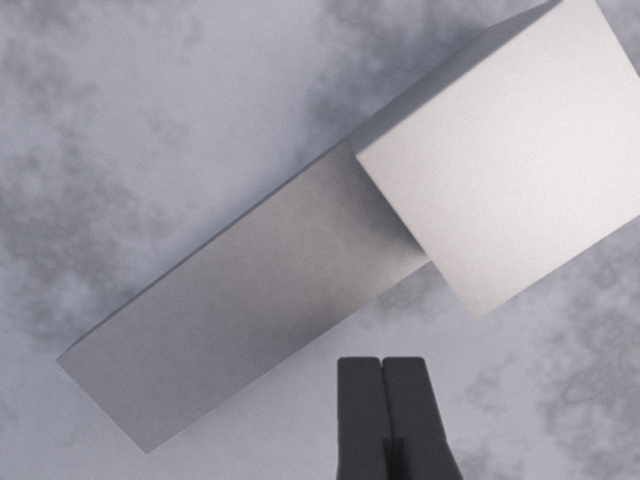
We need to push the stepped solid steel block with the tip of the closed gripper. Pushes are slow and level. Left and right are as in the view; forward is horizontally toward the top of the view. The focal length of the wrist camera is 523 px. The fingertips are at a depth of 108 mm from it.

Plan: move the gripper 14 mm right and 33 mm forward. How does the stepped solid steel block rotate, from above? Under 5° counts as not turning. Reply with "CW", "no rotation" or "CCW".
CCW
